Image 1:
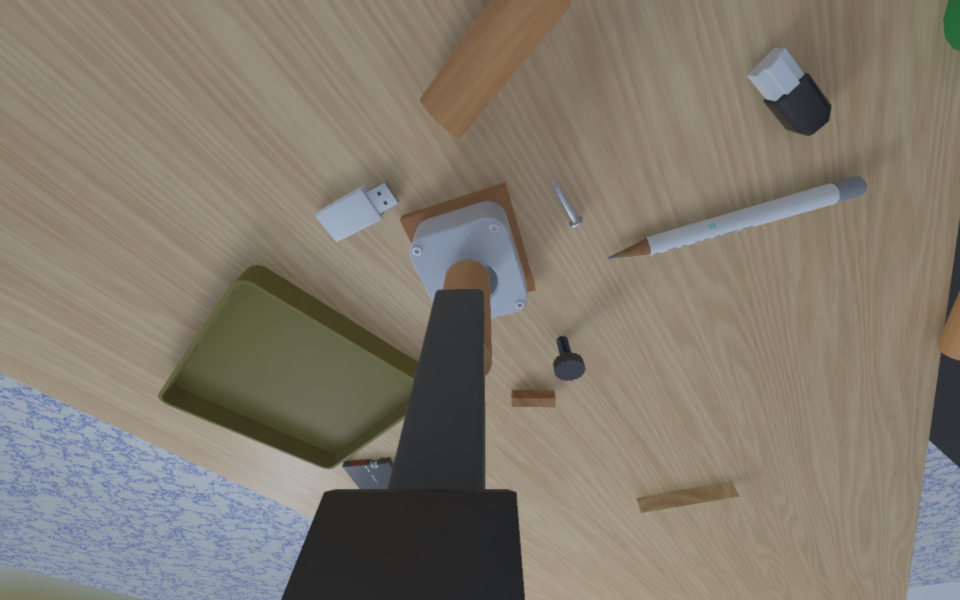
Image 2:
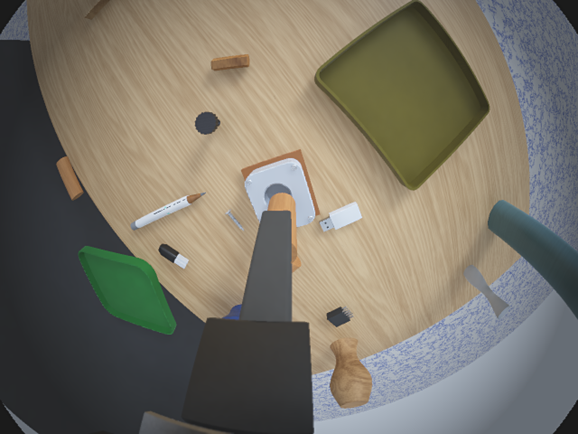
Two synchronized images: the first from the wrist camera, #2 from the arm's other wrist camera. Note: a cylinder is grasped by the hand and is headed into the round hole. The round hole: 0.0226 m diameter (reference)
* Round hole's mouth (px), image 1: (476, 282)
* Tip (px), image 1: (467, 280)
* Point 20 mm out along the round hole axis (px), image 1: (475, 306)
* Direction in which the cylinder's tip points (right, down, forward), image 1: [0.01, -0.51, 0.86]
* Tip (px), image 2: (282, 205)
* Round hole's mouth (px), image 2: (277, 197)
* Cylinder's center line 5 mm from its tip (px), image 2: (282, 208)
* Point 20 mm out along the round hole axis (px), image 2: (275, 206)
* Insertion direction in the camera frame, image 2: [0.01, -0.42, 0.91]
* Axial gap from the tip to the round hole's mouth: 5 mm
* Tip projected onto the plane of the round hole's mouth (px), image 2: (282, 202)
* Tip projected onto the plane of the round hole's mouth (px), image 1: (467, 274)

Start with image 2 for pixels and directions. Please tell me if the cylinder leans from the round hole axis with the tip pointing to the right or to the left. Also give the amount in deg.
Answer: 1° left

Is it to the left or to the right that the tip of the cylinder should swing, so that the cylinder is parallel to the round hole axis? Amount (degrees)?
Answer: 1° right

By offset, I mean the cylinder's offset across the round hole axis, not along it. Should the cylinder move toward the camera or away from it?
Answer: toward

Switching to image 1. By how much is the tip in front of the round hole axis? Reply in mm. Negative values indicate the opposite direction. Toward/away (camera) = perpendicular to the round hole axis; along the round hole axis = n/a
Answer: +5

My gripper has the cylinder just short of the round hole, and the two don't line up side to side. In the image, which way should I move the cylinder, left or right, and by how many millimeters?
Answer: Right, 4 mm

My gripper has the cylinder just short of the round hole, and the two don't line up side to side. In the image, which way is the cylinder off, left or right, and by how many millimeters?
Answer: Left, 4 mm
